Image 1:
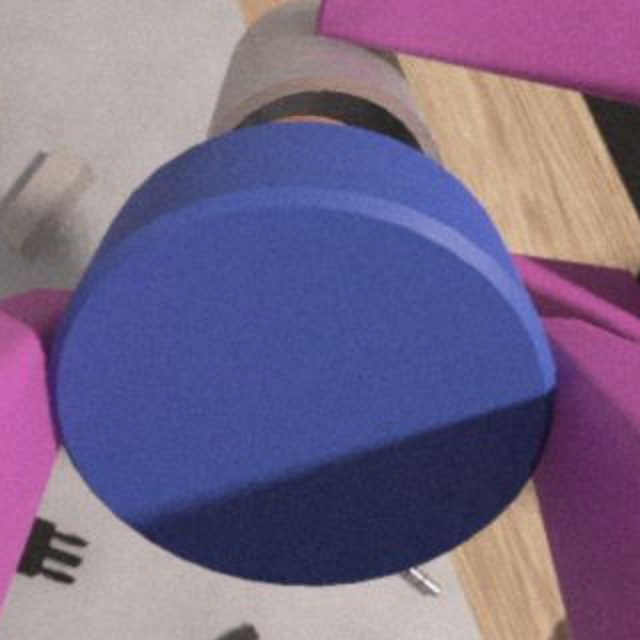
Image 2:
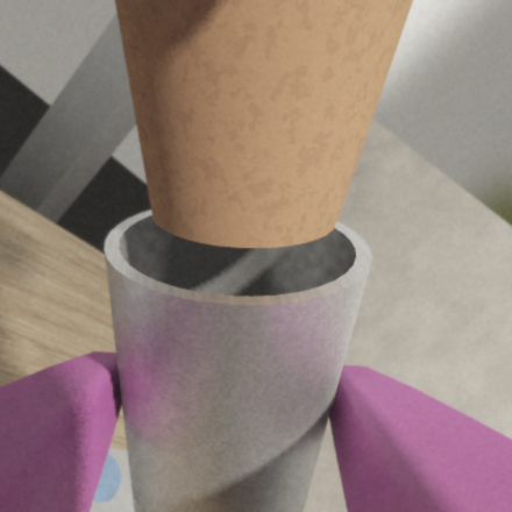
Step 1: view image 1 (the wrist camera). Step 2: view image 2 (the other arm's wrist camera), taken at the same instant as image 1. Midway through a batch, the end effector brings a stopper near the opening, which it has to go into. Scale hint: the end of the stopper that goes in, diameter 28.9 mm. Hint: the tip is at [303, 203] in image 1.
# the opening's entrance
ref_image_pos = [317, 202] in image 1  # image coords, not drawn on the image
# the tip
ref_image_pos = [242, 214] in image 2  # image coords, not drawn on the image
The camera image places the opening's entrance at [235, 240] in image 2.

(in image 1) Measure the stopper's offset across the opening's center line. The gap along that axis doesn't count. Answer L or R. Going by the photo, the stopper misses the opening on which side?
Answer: L

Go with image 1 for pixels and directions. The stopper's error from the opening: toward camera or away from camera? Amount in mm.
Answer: Toward camera, 1.1 mm.

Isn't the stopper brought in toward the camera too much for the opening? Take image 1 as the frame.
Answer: Yes

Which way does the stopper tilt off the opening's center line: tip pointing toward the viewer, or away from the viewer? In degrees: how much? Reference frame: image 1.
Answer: 0 degrees

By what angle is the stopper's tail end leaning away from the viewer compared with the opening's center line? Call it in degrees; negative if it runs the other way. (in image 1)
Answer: 0

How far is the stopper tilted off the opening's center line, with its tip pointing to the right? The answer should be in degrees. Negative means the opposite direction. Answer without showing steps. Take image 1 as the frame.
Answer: 1

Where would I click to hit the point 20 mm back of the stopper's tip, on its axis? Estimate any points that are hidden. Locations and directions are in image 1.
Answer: [300, 280]

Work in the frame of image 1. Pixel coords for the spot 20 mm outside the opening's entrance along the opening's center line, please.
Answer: [321, 277]

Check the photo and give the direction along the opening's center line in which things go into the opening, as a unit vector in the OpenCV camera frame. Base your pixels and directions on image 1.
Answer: [0.06, -0.52, 0.85]

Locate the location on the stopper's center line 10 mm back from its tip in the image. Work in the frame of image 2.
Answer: [249, 127]

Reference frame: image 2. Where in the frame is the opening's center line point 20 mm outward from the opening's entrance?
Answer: [249, 51]

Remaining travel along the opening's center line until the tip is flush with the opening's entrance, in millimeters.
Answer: 2.7 mm

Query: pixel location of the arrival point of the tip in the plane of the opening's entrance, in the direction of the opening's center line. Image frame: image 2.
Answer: [241, 234]

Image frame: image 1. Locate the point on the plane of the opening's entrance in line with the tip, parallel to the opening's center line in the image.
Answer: [303, 195]
